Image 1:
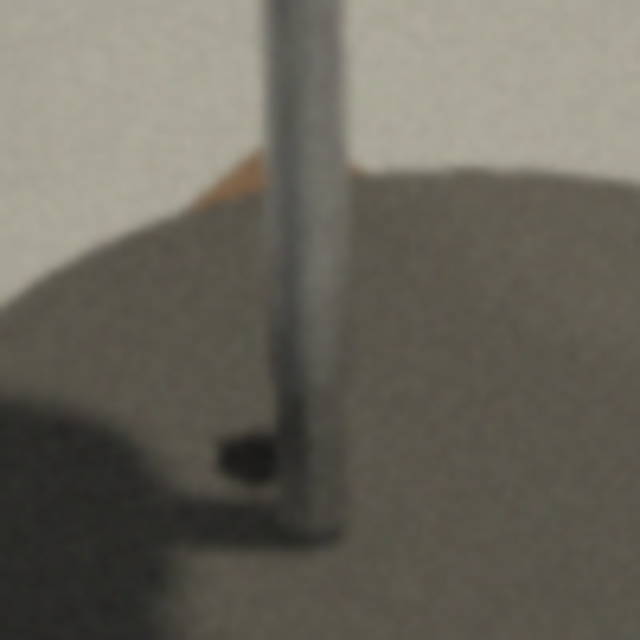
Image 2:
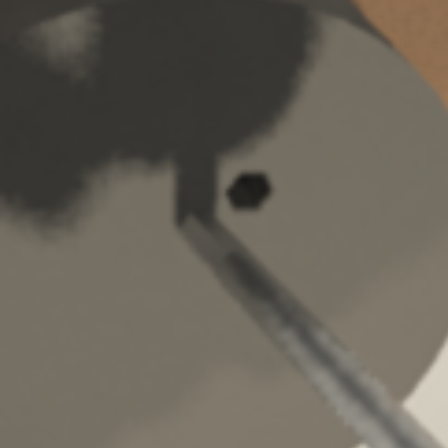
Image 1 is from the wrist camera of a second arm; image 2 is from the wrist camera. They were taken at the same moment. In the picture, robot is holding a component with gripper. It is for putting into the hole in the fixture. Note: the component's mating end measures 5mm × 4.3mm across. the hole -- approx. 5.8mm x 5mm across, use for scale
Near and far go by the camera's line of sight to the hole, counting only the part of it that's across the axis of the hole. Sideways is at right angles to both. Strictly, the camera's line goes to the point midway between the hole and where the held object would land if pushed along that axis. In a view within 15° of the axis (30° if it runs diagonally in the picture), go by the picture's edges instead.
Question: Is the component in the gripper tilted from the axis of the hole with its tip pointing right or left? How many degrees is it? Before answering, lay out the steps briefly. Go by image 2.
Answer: Tip at (196, 226)
30 mm back along its center line: (334, 372)
If it were straight, that would be at (280, 399)
The difference has a component of 59.9 px right
At about 10.55 px/mm, that's 59.9 / 10.55 = 5.7 mm
Its tail end leans asin(5.7 / 30) = 11° that way, so its tip points left
So: left, 11°
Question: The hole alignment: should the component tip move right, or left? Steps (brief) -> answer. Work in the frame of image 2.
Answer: Tip at (196, 226), hole at (249, 192)
Gap along the axis ≈ 0.5 mm
Pushed straight in, it lands at (195, 224)
Its miss has a component of 62.8 px left
Scale that way ≈ 8.7 px/mm
Offset = 62.8 / 8.7 = 7.2 mm
So: right
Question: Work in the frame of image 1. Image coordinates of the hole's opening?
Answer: (255, 457)
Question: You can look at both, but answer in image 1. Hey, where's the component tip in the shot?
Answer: (314, 518)
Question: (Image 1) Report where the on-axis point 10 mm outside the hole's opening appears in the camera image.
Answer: (262, 330)
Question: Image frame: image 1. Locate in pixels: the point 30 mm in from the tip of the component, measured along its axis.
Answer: (304, 63)
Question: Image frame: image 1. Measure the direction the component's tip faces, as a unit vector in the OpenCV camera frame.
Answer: [0.03, 0.77, 0.63]
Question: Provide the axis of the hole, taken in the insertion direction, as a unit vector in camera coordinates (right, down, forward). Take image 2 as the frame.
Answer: [-0.17, -0.59, 0.79]
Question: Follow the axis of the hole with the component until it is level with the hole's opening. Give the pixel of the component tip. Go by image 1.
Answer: (313, 525)
